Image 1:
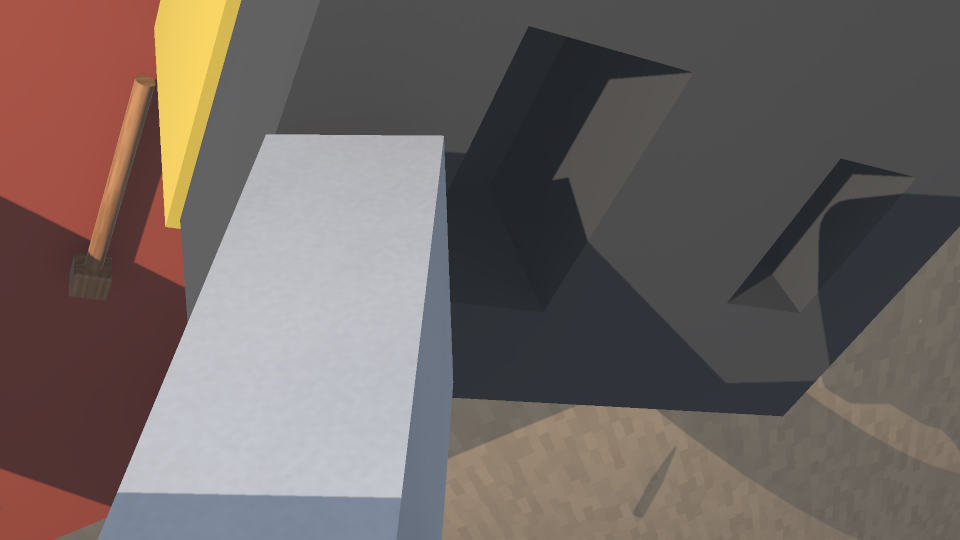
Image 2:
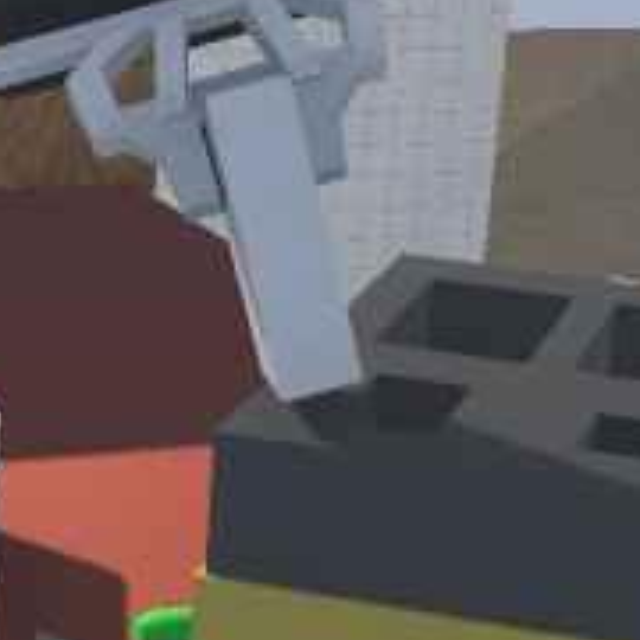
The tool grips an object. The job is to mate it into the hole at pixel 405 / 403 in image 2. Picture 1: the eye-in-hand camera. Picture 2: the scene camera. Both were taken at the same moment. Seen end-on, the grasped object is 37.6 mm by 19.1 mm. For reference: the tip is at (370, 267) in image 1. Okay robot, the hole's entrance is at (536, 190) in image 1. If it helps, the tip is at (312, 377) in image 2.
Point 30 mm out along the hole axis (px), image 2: (417, 279)
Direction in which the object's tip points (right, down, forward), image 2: [0.26, 0.92, 0.30]
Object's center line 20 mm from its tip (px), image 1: (346, 388)
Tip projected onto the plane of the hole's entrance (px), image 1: (360, 232)

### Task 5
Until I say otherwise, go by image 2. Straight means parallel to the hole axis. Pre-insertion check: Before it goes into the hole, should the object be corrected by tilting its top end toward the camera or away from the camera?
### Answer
Its top end should be tilted 3° toward the camera.

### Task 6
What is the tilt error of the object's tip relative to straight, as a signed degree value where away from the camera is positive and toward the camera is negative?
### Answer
-3°

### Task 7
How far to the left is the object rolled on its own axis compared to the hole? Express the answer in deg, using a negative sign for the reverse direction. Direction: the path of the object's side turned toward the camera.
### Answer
-24

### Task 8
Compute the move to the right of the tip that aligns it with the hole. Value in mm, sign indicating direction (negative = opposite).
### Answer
+22
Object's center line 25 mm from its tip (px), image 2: (286, 274)

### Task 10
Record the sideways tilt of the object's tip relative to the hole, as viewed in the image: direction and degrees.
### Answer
Right, 18°
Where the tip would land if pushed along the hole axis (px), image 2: (309, 403)
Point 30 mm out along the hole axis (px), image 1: (625, 365)

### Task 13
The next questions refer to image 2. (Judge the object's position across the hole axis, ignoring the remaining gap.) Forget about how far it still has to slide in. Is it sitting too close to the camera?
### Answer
Yes

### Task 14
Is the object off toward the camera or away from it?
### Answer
toward
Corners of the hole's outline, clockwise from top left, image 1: (528, 25), (693, 72), (543, 312), (396, 295)
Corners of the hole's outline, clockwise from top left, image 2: (378, 373), (472, 387), (434, 435), (334, 420)

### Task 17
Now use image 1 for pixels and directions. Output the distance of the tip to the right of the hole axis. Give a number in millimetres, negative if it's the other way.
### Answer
-23

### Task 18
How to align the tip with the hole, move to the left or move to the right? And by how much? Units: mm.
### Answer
23 mm right
